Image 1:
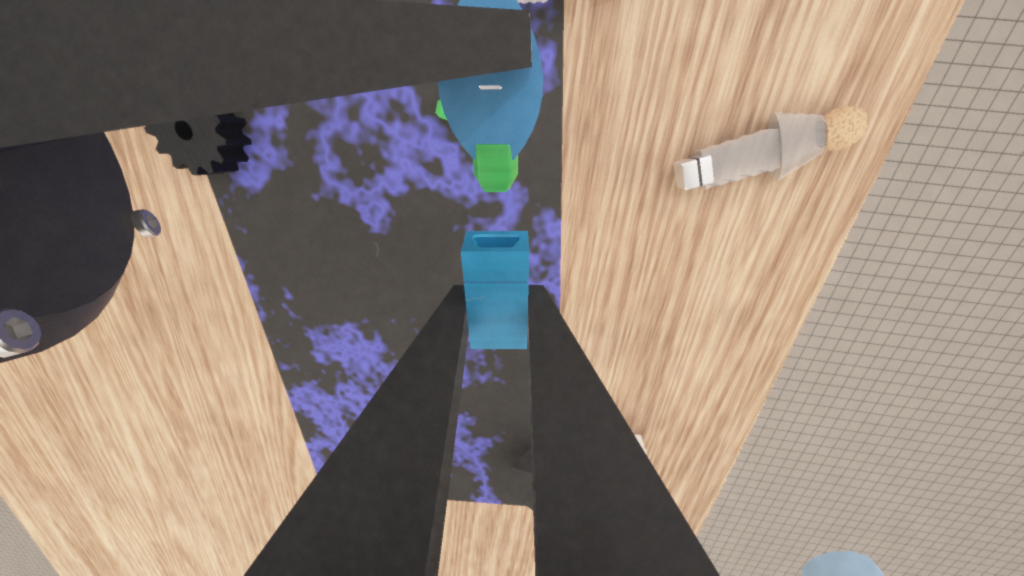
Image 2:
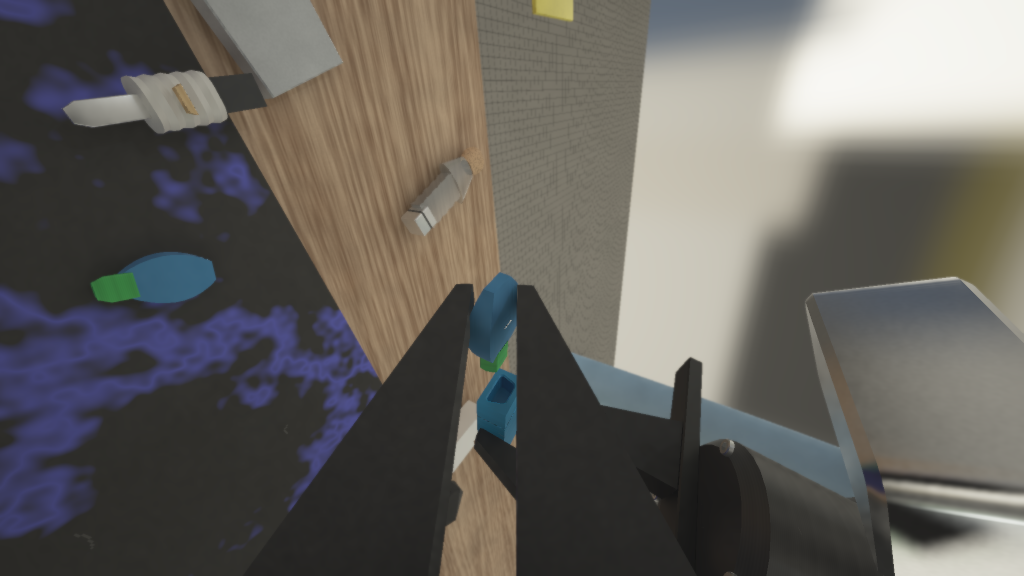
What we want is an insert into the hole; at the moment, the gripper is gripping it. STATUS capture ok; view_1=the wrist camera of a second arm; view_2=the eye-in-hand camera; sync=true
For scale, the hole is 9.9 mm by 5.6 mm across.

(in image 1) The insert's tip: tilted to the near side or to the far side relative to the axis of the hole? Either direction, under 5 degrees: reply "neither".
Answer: neither
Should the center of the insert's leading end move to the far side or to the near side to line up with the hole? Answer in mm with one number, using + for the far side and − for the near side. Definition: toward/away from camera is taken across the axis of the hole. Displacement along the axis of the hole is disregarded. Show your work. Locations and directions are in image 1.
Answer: Image 1: tip at (495, 189), hole at (496, 240)
Image 2: tip at (494, 365), hole at (501, 390)
Let g be the gap along the axis, d the offset away from image 1's camera, and s the offset to the right in image 1
s ≈ 0.2 mm
In image 1 it looks 10.5 mm out along the axis: 0.9 g + 0.44 d = 10.5
In image 2 it looks -2.4 mm across the axis (right is positive): -0.93 d + 0.36 s = -2.4
Solving: g = 10.4 mm, d = 2.7 mm
Answer: -2.7
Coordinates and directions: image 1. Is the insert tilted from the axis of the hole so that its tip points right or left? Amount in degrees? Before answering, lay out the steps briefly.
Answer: Tip at (495, 189)
20 mm back along its center line: (491, 76)
If it were straight, that would be at (491, 76)
The difference has a component of 0.0 px left
At about 5.73 px/mm, that's 0.0 / 5.73 = 0.0 mm
Its tail end leans asin(0.0 / 20) = 0° that way
Answer: 0 degrees
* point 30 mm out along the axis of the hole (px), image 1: (490, 80)
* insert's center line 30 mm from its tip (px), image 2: (497, 285)
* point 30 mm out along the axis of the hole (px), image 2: (505, 320)
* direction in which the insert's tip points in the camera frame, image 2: [-0.05, 0.79, 0.61]
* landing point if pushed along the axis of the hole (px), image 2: (494, 386)
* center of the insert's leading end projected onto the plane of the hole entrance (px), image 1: (496, 235)
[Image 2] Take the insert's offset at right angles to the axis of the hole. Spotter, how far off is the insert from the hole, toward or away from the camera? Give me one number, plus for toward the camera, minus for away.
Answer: -1.2 mm
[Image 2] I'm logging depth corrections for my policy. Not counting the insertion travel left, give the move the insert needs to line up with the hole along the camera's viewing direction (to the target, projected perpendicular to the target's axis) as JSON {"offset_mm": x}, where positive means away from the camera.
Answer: {"offset_mm": -1.2}
